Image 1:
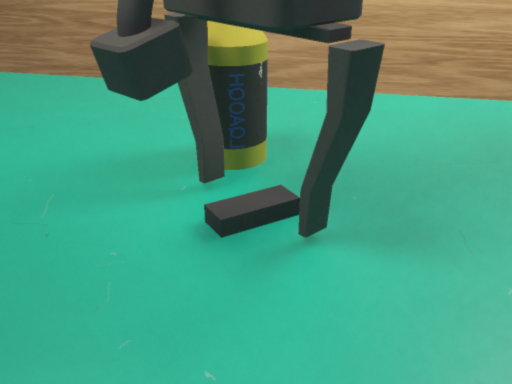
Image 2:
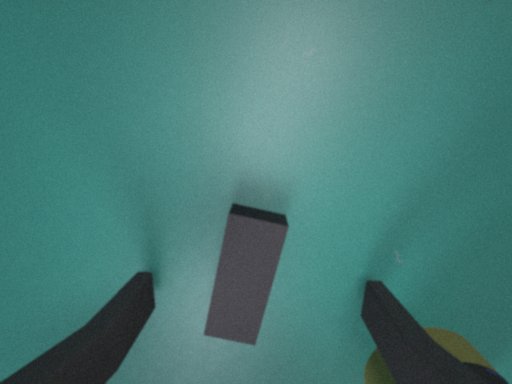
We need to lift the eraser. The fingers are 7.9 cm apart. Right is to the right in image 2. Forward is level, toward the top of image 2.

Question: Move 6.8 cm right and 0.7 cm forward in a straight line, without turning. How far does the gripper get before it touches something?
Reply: About 2.2 cm
